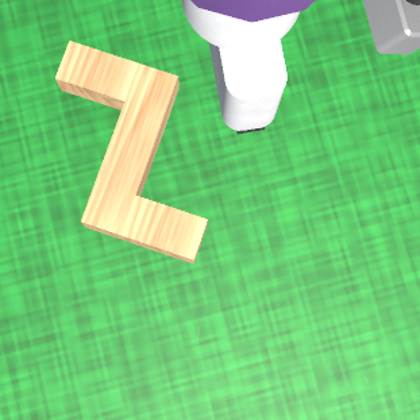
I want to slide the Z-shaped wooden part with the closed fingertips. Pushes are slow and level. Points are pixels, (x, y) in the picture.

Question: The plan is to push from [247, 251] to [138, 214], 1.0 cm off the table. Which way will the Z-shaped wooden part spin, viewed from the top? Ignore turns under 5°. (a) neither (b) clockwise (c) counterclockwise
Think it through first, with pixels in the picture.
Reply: In the picture, it goes mostly left.
The center of mass is at [131, 152].
The push's line passes below the center of mass.
Pushing left, below the center of mass, turns it clockwise.
Answer: b
